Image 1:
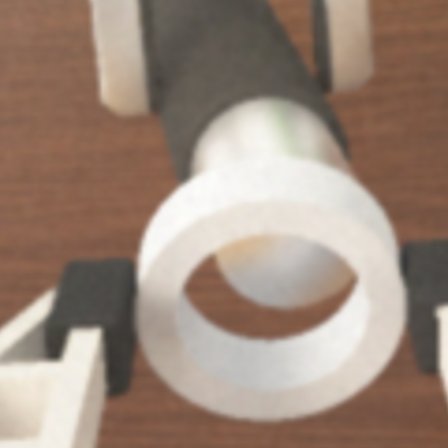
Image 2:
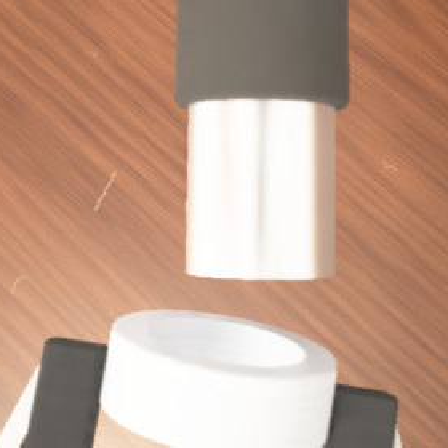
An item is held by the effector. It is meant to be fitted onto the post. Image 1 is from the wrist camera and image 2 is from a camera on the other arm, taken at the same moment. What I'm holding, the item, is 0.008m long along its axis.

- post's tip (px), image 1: (295, 235)
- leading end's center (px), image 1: (270, 267)
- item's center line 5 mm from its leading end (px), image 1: (271, 294)
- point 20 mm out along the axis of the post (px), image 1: (333, 323)
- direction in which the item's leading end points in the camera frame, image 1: [-0.15, -0.48, 0.87]
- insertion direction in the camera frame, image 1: [-0.29, -0.37, 0.88]
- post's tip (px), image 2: (260, 273)
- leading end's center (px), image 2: (225, 340)
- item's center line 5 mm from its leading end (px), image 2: (218, 383)
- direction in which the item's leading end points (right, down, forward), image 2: [0.16, -0.99, 0.05]
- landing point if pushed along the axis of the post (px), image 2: (226, 273)
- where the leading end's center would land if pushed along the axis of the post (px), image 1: (258, 236)

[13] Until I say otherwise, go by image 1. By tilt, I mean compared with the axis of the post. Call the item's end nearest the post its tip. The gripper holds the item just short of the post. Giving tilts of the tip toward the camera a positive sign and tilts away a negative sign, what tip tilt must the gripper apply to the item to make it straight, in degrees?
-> -4°

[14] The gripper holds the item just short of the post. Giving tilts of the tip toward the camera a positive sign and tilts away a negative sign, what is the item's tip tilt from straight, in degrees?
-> +4°

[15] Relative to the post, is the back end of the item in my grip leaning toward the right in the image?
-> No

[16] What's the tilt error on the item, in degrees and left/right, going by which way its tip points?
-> 10° right

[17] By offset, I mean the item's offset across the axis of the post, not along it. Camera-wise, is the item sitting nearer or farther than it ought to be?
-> nearer

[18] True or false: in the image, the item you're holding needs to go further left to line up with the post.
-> False

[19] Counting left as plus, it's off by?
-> 3.7 mm
